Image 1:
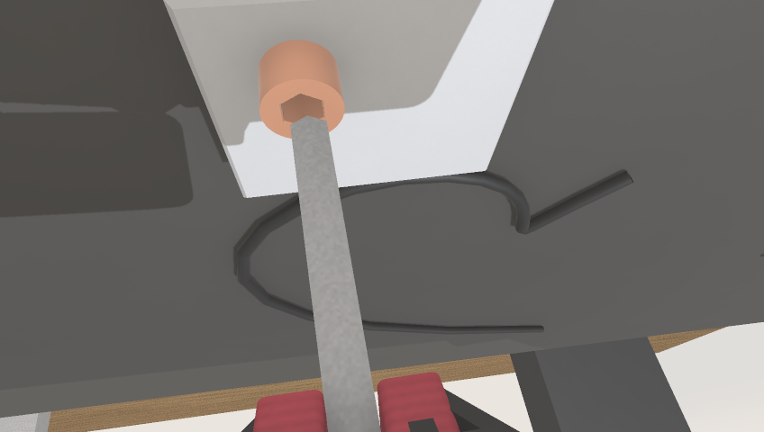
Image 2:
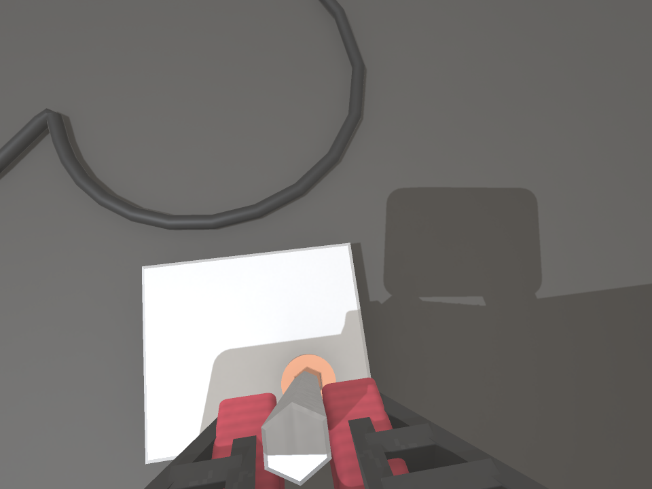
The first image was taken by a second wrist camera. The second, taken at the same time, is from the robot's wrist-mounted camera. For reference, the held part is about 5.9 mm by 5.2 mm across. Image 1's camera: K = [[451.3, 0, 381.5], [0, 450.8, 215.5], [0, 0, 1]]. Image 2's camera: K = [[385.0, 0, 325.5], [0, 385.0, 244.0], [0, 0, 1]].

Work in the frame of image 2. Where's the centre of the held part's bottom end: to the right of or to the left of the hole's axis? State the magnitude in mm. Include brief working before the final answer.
Leading end at [306, 384], hole at [308, 383]
Gap along the axis ≈ 3.3 mm
Pushed straight in, it lands at [305, 383]
Its miss has a component of 2.8 px left
Scale that way ≈ 4.43 px/mm
Offset = 2.8 / 4.43 = 0.6 mm
=> Left, 0.6 mm

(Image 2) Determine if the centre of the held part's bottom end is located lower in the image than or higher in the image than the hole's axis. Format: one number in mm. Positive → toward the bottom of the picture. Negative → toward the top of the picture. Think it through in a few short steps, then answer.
Leading end at [306, 384], hole at [308, 383]
Gap along the axis ≈ 3.3 mm
Pushed straight in, it lands at [305, 383]
Its miss has a component of 0.4 px toward the bottom of the picture
Scale that way ≈ 4.68 px/mm
Offset = 0.4 / 4.68 = 0.1 mm
=> 0.1

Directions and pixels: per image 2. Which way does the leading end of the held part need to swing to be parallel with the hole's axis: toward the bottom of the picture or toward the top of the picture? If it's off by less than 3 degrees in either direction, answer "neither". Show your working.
Leading end at [306, 384]
50 mm back along its center line: [298, 427]
If it were straight, that would be at [315, 440]
The difference has a component of 12.5 px toward the top of the picture
At about 11.78 px/mm, that's 12.5 / 11.78 = 1.1 mm
Its rear end leans asin(1.1 / 50) = 1° that way, so its leading end points toward the bottom of the picture
=> neither
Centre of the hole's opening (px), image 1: [302, 111]
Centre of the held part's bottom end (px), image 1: [309, 127]
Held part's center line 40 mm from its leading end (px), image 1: [353, 427]
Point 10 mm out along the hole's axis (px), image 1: [308, 165]
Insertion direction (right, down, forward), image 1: [-0.16, -0.85, 0.50]
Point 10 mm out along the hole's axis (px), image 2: [309, 387]
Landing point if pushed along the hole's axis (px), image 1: [307, 111]

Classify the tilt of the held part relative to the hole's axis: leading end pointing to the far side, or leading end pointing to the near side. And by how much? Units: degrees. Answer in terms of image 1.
Near side, 1 degree
